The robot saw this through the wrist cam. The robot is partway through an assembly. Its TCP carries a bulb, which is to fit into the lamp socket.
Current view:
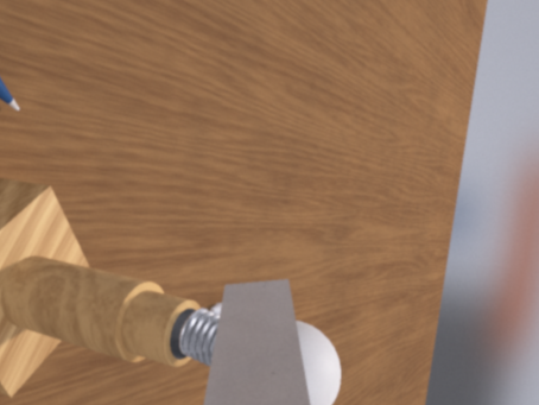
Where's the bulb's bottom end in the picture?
(193, 331)

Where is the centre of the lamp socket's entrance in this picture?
(185, 333)

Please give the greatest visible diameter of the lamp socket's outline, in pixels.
53

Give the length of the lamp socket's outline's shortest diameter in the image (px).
28

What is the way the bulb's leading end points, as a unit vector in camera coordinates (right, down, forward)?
[-0.82, -0.27, 0.51]

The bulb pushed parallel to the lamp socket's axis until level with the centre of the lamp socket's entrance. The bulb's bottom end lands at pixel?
(185, 329)

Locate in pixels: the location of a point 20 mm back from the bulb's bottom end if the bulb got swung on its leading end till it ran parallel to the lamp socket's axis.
(268, 351)

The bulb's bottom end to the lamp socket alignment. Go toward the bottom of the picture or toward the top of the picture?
Down

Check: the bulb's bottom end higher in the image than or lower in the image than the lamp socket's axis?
Higher

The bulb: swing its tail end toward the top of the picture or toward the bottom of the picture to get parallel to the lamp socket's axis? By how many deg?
7° up

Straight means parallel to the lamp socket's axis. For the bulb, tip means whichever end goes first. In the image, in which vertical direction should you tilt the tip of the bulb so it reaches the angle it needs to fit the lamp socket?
Down

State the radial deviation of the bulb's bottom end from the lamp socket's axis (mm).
1.2
